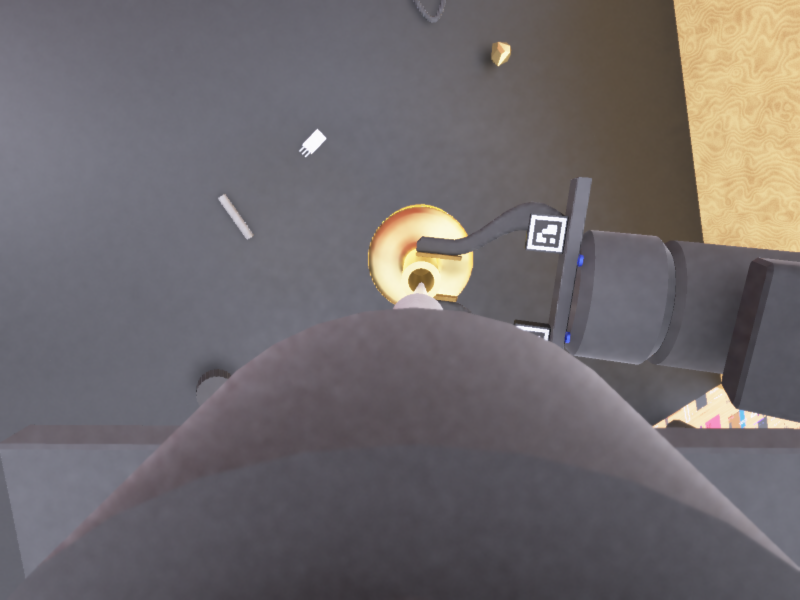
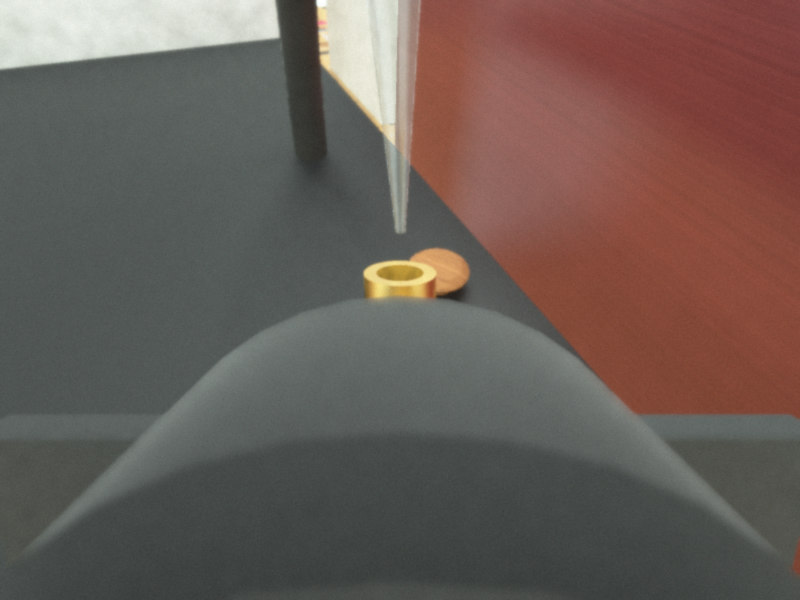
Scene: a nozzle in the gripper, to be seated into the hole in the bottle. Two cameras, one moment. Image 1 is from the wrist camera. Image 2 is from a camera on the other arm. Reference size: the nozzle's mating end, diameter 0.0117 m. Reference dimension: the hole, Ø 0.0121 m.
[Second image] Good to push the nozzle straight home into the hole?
Yes. It's lined up and straight, so guide it straight in.
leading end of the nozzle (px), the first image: [421, 285]
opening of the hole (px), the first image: [421, 281]
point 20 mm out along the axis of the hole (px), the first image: [421, 289]
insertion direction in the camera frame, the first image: [0.04, -0.22, 0.98]
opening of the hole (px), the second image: [400, 272]
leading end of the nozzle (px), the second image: [400, 232]
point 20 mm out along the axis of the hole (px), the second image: [400, 193]
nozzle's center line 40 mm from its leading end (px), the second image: [395, 49]
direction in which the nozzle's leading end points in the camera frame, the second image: [0.03, 0.93, 0.37]
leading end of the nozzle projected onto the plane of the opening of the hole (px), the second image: [400, 272]
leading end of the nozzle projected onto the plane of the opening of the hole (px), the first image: [421, 281]
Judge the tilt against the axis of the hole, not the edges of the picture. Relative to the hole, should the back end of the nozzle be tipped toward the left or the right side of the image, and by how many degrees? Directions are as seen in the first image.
Toward the right side, 2 degrees
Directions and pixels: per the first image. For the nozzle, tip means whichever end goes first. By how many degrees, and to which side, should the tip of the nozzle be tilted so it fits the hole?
2° to the left
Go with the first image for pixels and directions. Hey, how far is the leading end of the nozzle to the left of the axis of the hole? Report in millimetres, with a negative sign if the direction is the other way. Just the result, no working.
0.0
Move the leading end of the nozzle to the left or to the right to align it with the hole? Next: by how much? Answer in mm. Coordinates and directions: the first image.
0.0 mm
